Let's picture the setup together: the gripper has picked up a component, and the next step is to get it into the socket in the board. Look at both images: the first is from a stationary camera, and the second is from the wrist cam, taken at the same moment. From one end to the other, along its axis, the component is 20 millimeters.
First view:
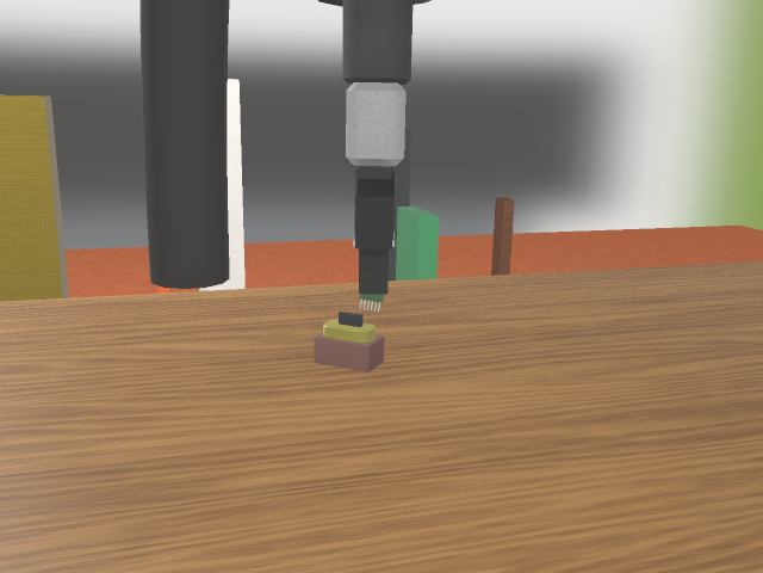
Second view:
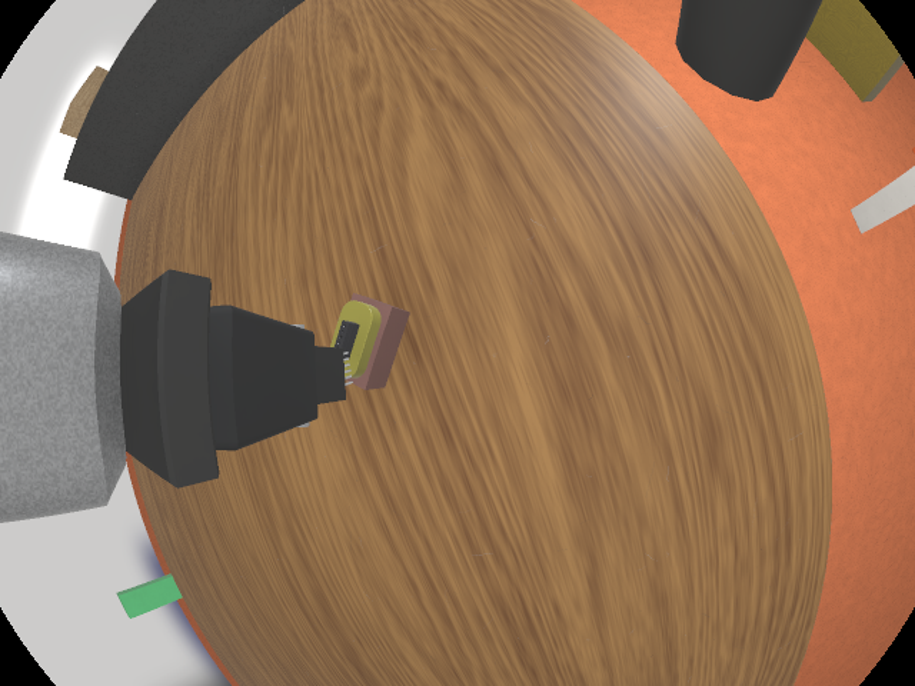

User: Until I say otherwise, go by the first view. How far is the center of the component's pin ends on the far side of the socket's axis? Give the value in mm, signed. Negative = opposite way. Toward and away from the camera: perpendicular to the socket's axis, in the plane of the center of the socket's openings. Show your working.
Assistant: The first view: leading end at (369, 309), socket at (350, 313)
The second view: leading end at (349, 367), socket at (340, 339)
Let g be the gap along the axis, d the offset away from the first view's camera, and s the offset to the right in the first view
s ≈ 12.6 mm
In the first view it looks 2.8 mm out along the axis: 0.96 g + 0.28 d = 2.8
In the second view it looks -5.1 mm out along the axis: 0.64 g - 0.76 d - 0.14 s = -5.1
Solving: g = 1.3 mm, d = 5.5 mm
So: 5.5

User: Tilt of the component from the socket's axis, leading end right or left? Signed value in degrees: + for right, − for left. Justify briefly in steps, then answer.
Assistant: Leading end at (369, 309)
10 mm back along its center line: (371, 296)
If it were straight, that would be at (369, 295)
The difference has a component of 2.5 px right
At about 1.45 px/mm, that's 2.5 / 1.45 = 1.7 mm
Its back end leans asin(1.7 / 10) = 10° that way, so its leading end points left
So: -10

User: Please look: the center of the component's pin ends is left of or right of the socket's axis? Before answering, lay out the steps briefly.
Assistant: Leading end at (369, 309), socket at (350, 313)
Gap along the axis ≈ 1.3 mm
Pushed straight in, it lands at (369, 311)
Its miss has a component of 18.4 px right
Scale that way ≈ 1.45 px/mm
Offset = 18.4 / 1.45 = 12.7 mm
So: right

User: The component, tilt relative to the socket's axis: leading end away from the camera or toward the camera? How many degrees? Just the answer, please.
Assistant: away, 3°

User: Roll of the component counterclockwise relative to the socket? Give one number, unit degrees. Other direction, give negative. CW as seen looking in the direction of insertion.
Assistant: 25

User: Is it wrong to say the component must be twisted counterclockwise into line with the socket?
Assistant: Yes
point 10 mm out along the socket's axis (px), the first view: (350, 299)
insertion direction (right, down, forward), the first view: [-0.02, 0.97, 0.25]
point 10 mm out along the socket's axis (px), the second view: (325, 338)
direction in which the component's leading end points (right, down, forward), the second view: [0.36, -0.12, 0.92]
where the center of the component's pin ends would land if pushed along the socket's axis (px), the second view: (351, 367)
